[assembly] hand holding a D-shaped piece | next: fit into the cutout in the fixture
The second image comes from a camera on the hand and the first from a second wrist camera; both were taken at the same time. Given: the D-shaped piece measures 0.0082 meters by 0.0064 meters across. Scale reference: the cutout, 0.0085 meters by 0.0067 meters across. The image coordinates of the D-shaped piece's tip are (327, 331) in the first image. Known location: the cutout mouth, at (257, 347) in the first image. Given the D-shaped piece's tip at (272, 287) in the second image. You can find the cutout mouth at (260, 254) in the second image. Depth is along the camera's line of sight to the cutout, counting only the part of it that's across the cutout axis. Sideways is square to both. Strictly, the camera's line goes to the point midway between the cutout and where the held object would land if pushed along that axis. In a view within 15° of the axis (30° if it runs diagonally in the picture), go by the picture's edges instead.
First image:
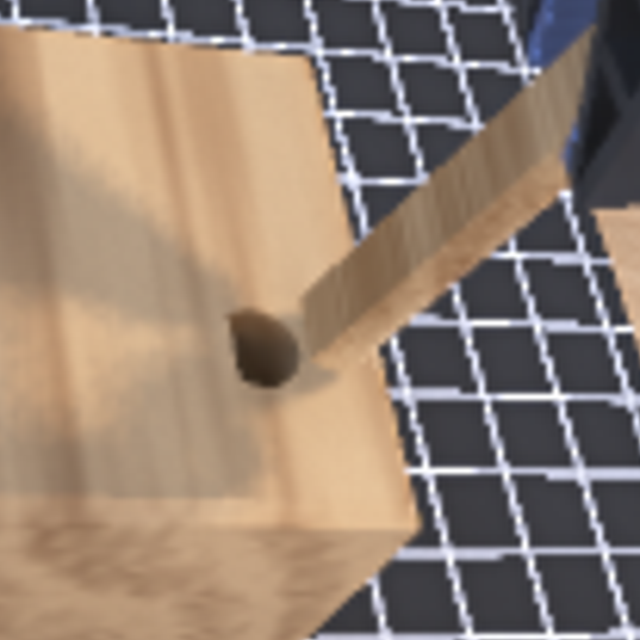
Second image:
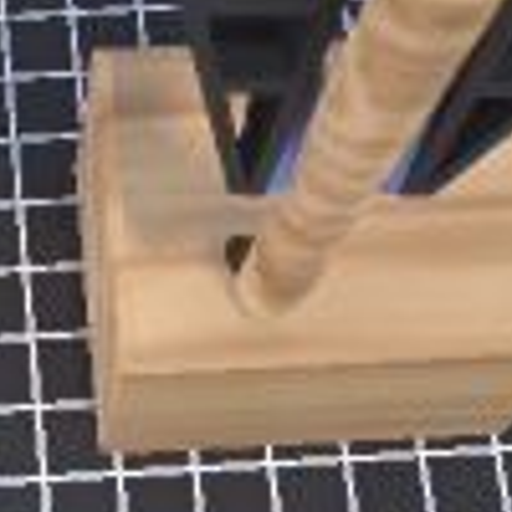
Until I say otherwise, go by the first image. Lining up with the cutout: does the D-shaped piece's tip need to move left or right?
left
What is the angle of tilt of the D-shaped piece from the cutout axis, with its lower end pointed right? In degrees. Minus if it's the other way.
-7
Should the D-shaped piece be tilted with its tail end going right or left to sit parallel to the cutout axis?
left
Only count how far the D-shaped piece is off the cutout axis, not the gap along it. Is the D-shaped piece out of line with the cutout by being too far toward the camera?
No
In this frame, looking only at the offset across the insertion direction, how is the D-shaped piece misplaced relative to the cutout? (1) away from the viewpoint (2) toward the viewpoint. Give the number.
1
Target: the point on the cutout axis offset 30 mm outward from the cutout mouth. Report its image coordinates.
(399, 160)
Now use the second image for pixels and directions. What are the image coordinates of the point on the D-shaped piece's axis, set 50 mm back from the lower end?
(358, 131)
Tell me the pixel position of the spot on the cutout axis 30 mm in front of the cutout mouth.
(312, 136)
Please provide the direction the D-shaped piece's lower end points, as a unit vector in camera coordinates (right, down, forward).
[0.05, 0.22, 0.97]
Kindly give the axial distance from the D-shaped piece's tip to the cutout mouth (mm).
3.4 mm
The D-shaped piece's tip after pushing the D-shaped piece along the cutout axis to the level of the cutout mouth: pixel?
(266, 297)
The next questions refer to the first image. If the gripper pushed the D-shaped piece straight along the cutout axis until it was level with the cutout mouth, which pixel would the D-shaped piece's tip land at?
(313, 350)
